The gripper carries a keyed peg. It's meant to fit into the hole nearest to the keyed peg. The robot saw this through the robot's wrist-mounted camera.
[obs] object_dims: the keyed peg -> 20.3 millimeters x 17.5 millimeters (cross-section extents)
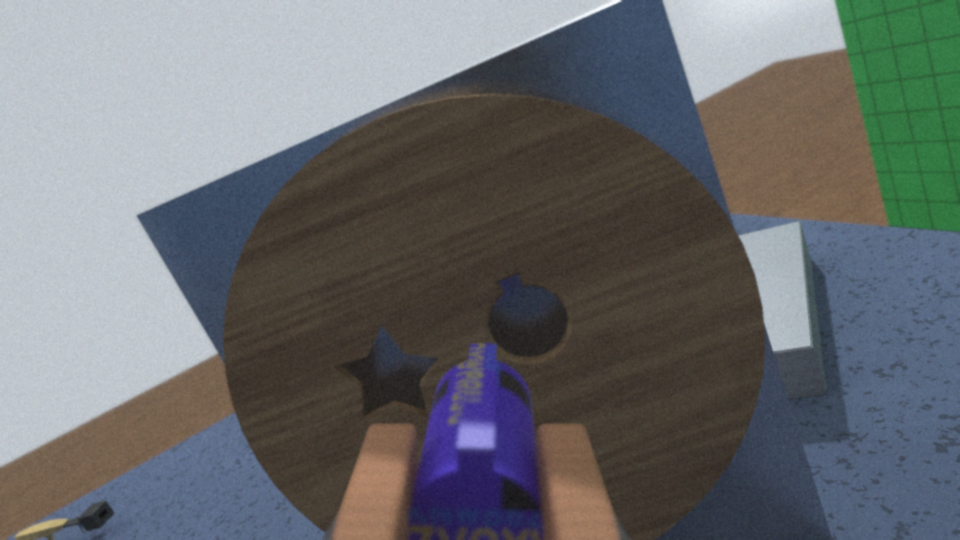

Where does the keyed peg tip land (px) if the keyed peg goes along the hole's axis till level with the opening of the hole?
(484, 339)
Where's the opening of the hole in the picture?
(528, 325)
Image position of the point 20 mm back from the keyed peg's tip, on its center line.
(479, 461)
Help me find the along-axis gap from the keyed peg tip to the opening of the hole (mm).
28.1
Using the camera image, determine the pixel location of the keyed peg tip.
(482, 403)
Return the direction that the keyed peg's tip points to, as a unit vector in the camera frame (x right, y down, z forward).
[0.03, -0.24, 0.97]
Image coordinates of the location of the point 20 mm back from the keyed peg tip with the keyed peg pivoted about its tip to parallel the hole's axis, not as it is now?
(480, 470)
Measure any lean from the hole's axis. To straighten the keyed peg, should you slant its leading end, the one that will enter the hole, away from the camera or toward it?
toward
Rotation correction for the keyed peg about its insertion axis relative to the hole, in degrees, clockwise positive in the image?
-23
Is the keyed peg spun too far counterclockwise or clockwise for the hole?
Clockwise
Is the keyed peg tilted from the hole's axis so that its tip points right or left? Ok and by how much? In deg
1° right
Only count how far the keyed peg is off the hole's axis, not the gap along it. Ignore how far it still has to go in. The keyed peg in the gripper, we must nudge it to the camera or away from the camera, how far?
To the camera, 2.9 mm.
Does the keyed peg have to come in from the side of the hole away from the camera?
Yes
